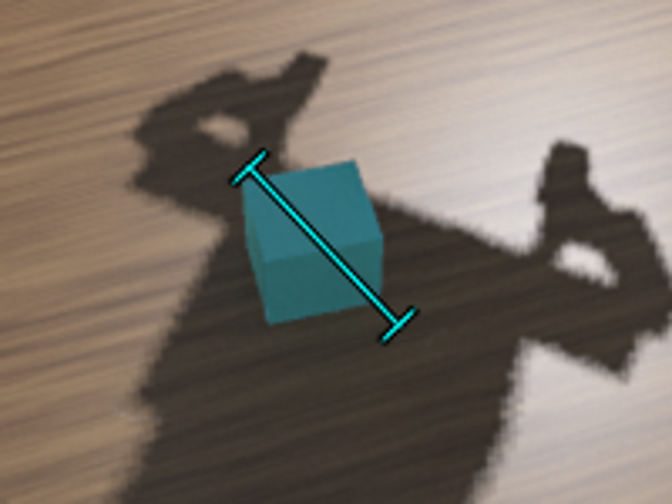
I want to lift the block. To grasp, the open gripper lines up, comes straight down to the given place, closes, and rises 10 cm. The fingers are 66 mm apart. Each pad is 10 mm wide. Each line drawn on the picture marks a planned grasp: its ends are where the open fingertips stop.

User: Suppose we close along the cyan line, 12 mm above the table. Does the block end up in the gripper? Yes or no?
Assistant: Yes
